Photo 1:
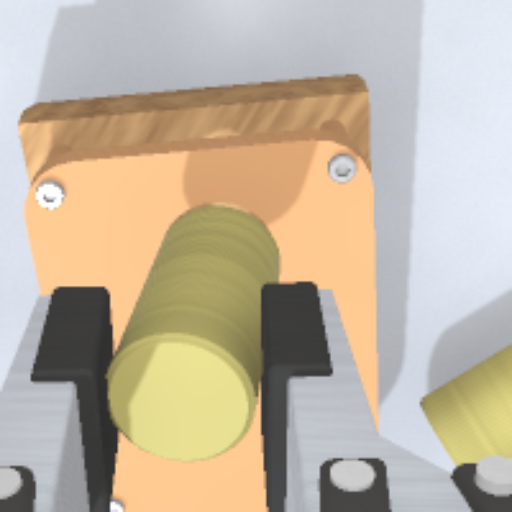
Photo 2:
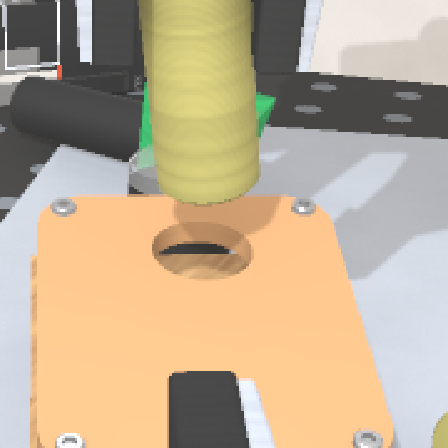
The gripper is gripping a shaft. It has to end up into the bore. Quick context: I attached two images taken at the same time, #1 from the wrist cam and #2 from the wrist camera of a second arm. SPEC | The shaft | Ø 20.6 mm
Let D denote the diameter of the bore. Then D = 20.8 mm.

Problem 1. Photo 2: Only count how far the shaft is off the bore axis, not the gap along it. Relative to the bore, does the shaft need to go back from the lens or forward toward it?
Forward toward the lens, 6 mm.
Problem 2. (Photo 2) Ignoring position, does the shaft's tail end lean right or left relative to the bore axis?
left
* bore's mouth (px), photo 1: (218, 254)
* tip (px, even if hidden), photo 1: (220, 260)
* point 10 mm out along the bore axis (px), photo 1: (218, 280)
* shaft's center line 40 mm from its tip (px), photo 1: (182, 388)
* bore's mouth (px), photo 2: (202, 249)
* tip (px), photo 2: (208, 180)
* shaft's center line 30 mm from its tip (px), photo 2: (197, 39)
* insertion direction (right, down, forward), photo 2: [-0.04, 0.74, 0.68]
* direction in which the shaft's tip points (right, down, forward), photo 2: [0.10, 0.76, 0.65]
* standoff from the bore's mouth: 13 mm
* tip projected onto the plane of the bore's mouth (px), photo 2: (204, 234)
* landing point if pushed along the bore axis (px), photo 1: (220, 226)
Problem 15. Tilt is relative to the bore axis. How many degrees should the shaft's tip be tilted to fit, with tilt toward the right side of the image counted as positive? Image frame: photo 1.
-8°
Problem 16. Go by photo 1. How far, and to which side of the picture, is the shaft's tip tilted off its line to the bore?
8° to the right
